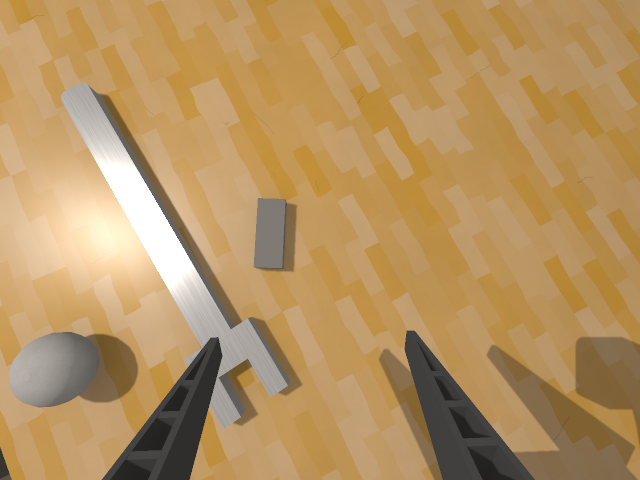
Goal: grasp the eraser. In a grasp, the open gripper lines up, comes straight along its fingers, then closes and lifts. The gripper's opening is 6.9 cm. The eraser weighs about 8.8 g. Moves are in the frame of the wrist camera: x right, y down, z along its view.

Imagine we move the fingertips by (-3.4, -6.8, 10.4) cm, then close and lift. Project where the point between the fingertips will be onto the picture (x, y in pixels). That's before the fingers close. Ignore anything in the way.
(266, 197)

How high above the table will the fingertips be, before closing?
2.2 cm

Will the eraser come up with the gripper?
No

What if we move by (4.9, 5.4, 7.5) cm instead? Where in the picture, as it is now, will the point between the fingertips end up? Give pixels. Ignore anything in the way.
(396, 393)

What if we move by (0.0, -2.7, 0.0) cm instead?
(313, 270)

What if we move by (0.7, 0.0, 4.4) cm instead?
(329, 316)

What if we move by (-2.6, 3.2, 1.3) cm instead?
(250, 412)

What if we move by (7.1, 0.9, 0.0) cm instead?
(504, 366)

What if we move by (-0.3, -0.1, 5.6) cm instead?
(310, 309)

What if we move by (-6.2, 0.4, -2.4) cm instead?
(103, 380)
